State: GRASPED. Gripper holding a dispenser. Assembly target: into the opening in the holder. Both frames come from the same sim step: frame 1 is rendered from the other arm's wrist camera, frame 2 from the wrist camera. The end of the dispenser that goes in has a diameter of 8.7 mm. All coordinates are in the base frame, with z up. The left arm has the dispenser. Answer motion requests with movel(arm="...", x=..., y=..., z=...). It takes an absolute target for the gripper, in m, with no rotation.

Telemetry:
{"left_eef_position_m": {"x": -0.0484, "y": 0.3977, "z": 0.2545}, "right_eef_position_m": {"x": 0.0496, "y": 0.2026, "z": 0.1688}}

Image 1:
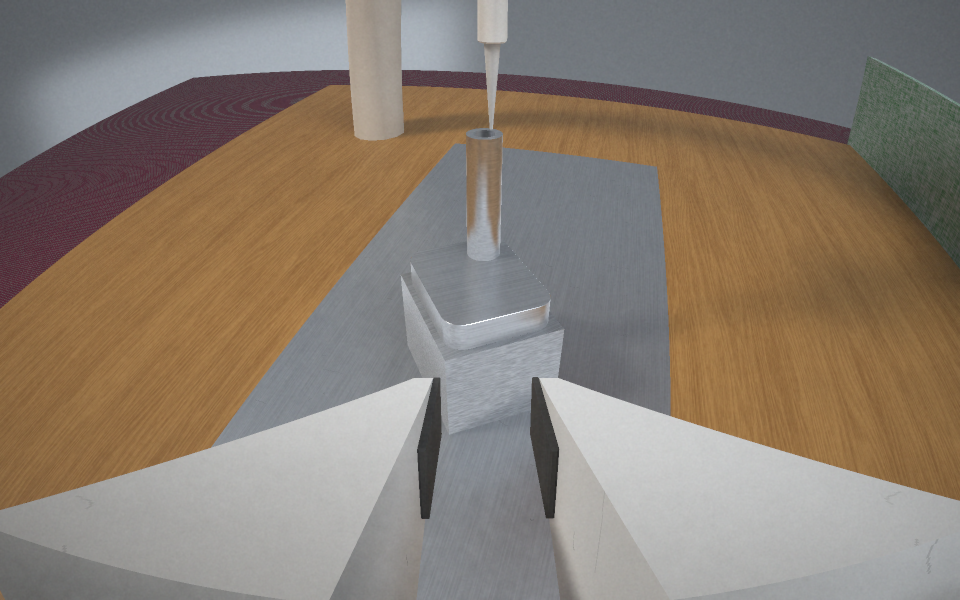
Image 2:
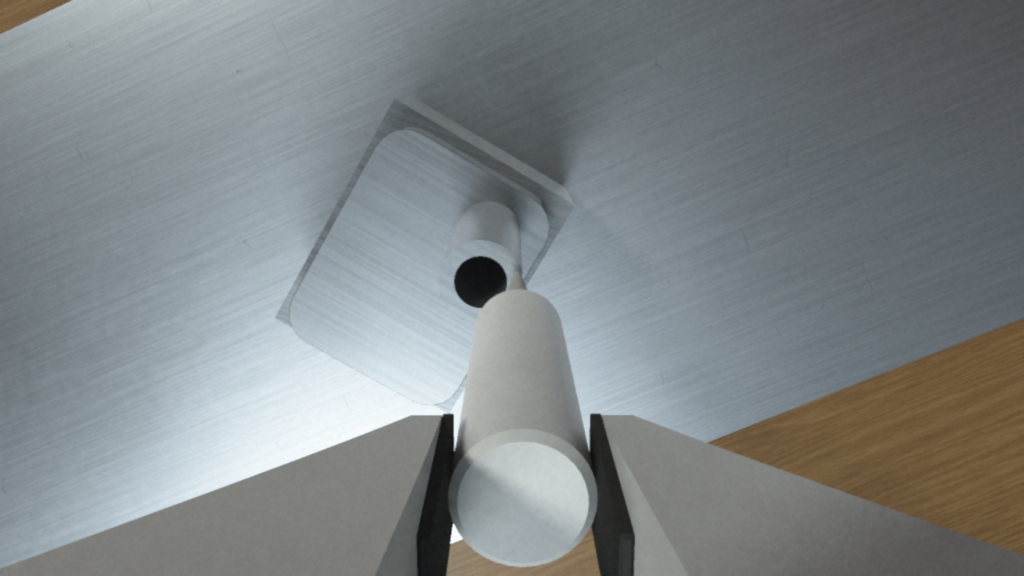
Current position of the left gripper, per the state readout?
{"x": -0.0484, "y": 0.3977, "z": 0.2545}
